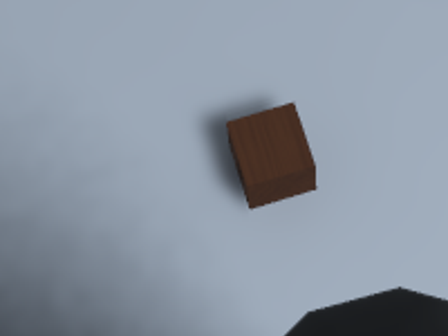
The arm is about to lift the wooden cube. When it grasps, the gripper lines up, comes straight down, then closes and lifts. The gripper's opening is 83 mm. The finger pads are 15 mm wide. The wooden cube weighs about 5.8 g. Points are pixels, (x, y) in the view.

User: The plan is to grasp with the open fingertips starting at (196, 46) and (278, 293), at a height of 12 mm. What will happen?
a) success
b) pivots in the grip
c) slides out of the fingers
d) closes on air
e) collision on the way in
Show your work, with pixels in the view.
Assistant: Way in: clear.
The fingers overlap it by 10 mm from their tips.
Width at the pads: 20 mm
Once gripped, the pads press on it head-on.
Weight: about 5.8 g
Center of mass: (271, 156), 9 mm horizontally from the middle of where it's gripped
The pads can hold that.
Answer: a
